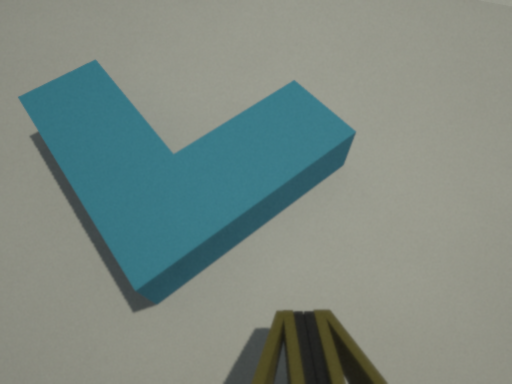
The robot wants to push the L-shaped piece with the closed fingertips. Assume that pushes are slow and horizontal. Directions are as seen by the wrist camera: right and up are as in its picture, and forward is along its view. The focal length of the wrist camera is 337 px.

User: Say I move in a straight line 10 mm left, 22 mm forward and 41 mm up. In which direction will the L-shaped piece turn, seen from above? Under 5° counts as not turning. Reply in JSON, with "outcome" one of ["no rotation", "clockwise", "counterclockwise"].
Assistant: {"outcome": "counterclockwise"}
